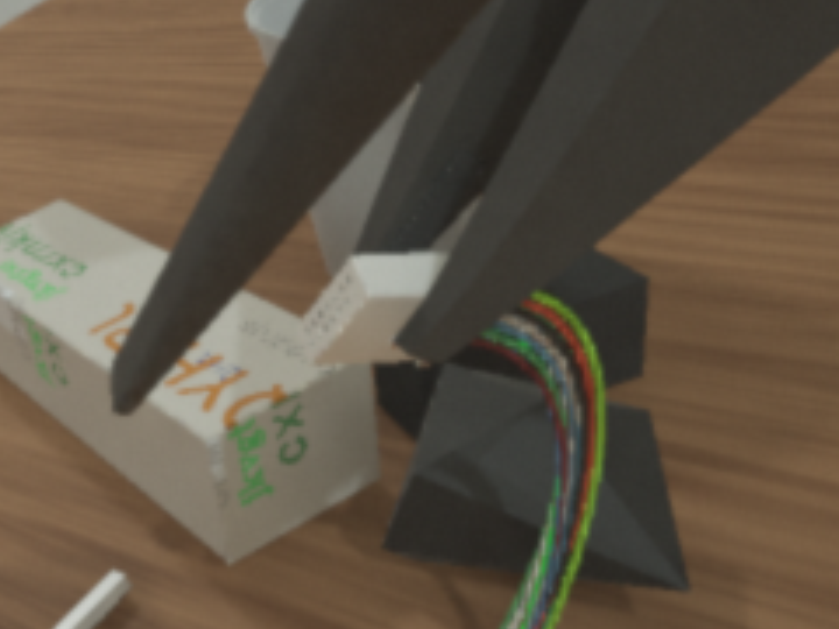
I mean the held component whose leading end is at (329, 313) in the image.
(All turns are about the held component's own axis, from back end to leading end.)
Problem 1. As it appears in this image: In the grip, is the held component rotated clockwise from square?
yes

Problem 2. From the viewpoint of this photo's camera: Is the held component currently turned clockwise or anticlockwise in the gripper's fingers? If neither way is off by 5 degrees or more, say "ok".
clockwise
